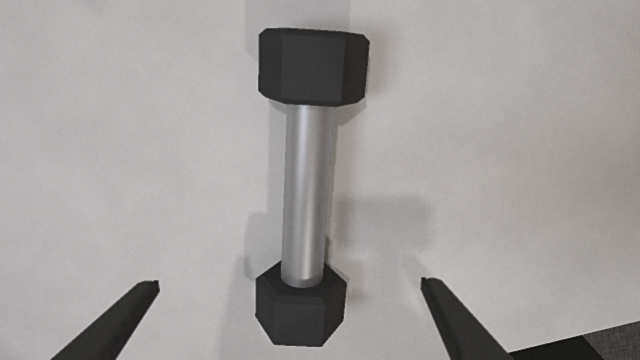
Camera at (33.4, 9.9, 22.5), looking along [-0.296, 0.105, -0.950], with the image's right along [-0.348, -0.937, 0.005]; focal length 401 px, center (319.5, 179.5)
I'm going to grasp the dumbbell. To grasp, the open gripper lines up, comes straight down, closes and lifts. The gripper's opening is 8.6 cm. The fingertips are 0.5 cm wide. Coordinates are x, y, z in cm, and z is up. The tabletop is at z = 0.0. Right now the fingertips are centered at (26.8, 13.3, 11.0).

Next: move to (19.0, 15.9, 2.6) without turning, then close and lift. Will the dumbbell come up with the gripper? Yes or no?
No
